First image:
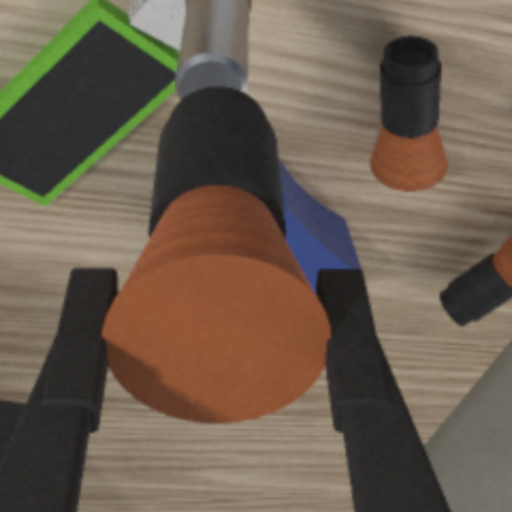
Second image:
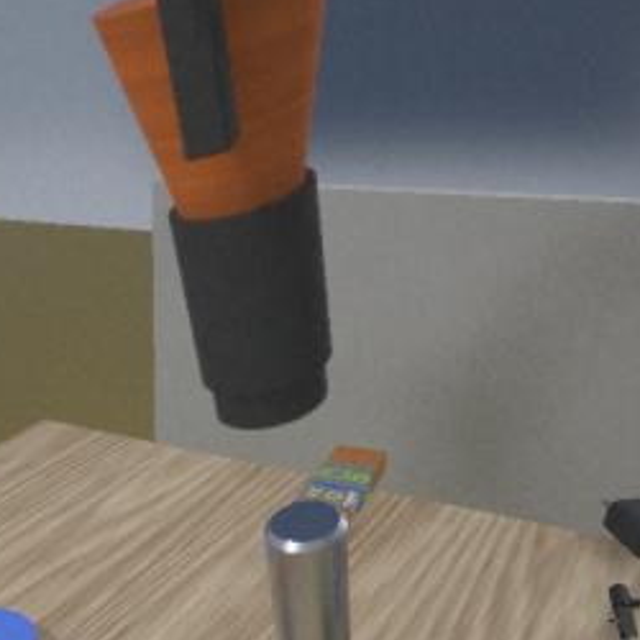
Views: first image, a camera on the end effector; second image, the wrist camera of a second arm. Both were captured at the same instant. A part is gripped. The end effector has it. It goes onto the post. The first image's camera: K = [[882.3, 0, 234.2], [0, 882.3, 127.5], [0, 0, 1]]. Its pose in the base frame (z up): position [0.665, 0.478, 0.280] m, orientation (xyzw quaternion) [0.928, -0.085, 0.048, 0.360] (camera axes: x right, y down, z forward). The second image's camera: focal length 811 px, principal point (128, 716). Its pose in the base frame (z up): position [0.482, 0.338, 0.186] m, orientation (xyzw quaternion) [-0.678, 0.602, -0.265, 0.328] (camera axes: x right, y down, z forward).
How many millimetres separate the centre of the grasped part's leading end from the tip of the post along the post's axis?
30 mm
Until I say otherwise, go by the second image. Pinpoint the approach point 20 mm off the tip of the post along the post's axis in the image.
(299, 447)
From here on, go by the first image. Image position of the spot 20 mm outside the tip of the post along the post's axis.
(207, 128)
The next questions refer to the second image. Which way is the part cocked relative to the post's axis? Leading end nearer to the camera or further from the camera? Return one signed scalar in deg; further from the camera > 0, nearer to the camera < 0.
-3
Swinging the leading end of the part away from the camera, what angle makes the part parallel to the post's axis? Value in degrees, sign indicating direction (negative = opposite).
3
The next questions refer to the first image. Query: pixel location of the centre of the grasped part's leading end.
(218, 130)
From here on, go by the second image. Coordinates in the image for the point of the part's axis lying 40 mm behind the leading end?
(241, 200)
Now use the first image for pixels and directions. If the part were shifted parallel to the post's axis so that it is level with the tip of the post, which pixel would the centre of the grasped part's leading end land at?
(222, 69)
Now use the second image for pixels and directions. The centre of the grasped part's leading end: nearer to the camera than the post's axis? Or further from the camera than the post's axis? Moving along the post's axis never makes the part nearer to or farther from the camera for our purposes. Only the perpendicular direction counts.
further
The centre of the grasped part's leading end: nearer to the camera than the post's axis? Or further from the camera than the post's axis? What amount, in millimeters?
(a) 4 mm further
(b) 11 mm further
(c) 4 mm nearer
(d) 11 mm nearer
a
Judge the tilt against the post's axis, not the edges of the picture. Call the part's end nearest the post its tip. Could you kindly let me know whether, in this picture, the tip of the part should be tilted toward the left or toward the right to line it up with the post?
The tip should be tilted toward the left.
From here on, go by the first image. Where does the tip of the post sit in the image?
(211, 88)
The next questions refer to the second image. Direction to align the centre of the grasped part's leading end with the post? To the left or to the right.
right
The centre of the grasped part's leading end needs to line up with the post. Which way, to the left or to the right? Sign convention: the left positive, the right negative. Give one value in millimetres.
-5
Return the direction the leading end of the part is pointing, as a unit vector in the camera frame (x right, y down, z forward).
[0.26, 0.68, 0.68]
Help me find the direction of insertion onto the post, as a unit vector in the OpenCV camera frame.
[0.22, 0.66, 0.72]
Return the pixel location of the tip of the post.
(304, 520)
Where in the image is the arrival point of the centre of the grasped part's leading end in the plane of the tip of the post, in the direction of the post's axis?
(282, 514)
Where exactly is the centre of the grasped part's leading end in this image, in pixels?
(271, 401)
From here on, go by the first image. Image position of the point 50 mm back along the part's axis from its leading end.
(217, 261)
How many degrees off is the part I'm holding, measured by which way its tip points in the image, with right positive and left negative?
-2°
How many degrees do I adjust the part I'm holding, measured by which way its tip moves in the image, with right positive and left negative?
2°
